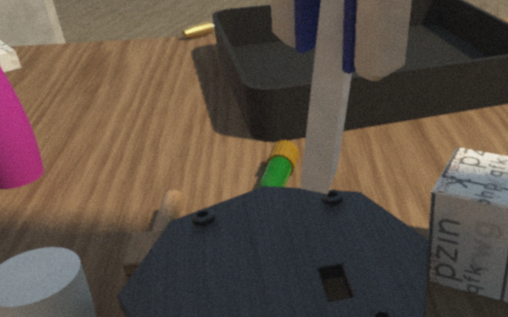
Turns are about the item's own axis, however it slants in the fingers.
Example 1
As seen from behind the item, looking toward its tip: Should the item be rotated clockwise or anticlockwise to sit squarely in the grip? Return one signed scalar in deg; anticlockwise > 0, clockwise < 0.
-30
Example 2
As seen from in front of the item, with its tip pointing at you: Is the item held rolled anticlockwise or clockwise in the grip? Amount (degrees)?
clockwise, 30°
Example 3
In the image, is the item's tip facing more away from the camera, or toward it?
away
